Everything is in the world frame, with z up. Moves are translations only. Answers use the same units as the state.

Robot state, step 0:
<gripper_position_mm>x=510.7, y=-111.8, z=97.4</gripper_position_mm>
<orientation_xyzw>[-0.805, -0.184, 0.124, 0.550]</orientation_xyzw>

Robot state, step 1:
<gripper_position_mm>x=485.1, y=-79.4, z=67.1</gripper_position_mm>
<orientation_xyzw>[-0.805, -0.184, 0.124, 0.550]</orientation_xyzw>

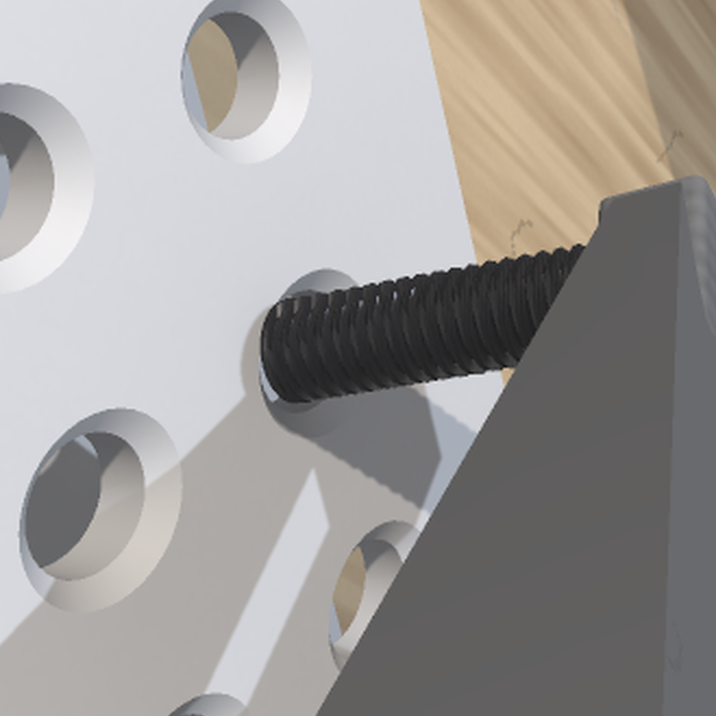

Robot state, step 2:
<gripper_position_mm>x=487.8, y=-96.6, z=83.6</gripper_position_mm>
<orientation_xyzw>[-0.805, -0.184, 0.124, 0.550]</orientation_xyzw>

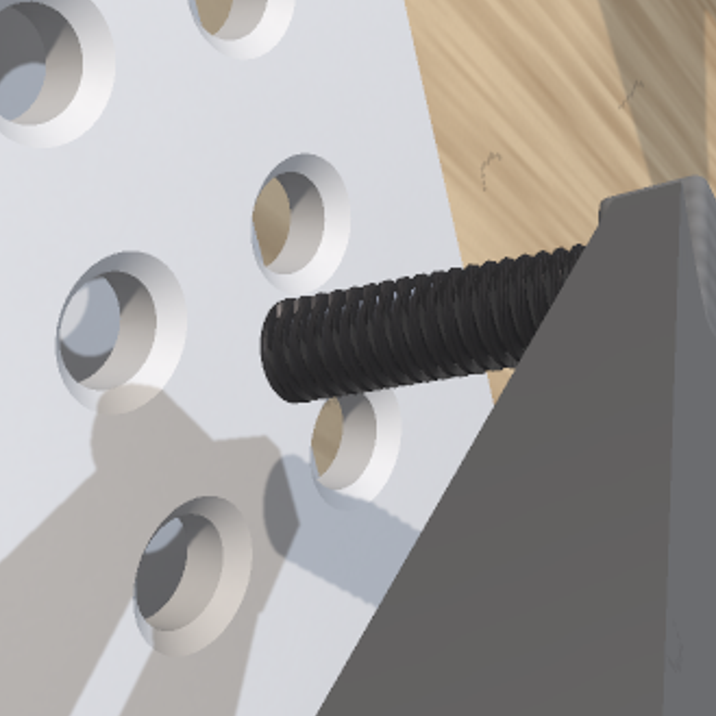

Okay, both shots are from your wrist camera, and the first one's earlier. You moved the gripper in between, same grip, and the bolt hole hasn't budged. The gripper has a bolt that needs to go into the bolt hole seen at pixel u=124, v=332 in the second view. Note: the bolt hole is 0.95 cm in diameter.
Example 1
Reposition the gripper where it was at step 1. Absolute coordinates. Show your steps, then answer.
Now at x=487.8, y=-96.6, z=83.6
Move by x=-2.7, y=17.2, z=-16.5
x: 487.8 - 2.7 = 485.1
y: -96.6 + 17.2 = -79.4
z: 83.6 - 16.5 = 67.1
Answer: x=485.1, y=-79.4, z=67.1
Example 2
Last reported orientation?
[-0.805, -0.184, 0.124, 0.550]
